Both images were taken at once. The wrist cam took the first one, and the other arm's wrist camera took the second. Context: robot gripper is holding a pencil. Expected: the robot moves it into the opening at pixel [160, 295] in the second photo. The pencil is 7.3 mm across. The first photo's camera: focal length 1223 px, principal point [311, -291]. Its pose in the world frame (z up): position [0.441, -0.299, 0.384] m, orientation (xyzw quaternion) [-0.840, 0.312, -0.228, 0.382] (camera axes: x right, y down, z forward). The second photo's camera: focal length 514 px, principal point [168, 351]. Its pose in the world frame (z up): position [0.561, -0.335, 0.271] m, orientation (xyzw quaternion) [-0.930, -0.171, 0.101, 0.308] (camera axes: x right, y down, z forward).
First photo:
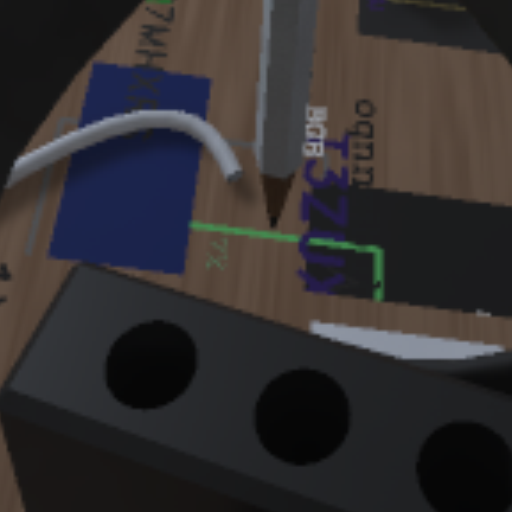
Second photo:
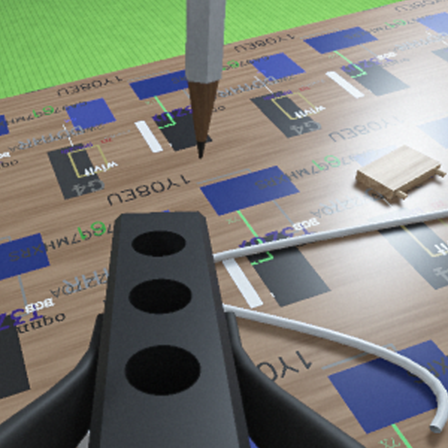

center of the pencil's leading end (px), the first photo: [273, 227]
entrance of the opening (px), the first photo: [302, 415]
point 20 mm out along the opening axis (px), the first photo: [297, 336]
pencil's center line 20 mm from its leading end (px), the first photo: [280, 140]
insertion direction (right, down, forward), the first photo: [0.04, 0.87, 0.49]
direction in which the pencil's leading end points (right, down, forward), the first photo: [-0.06, 0.85, 0.52]
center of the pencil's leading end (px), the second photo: [200, 158]
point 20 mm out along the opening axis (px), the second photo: [157, 217]
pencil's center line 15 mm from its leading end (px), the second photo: [203, 82]
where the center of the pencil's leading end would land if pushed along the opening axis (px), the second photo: [197, 278]
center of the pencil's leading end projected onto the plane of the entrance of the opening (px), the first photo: [282, 347]
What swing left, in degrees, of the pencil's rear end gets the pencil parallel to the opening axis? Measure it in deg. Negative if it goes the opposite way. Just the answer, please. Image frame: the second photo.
0
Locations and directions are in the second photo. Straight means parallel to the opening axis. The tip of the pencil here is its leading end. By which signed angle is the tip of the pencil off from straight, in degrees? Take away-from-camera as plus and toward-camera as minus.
+6°
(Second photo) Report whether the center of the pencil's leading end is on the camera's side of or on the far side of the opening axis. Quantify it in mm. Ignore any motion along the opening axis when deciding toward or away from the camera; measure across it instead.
7 mm to the far side
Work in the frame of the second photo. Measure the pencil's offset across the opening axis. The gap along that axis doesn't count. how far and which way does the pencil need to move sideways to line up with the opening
9 mm left
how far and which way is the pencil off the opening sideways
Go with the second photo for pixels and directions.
9 mm right
